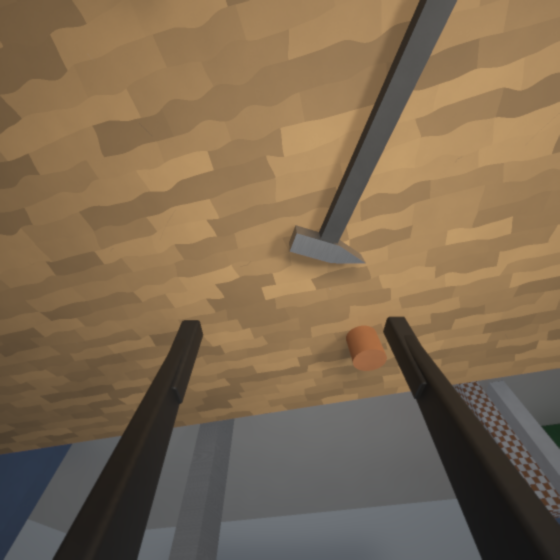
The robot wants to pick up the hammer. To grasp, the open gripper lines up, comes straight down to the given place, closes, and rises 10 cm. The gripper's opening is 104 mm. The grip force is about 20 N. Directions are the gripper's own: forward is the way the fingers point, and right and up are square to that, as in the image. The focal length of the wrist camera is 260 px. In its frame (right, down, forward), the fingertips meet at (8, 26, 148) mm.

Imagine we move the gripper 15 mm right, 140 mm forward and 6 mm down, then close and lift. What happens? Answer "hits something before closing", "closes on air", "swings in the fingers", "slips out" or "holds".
holds
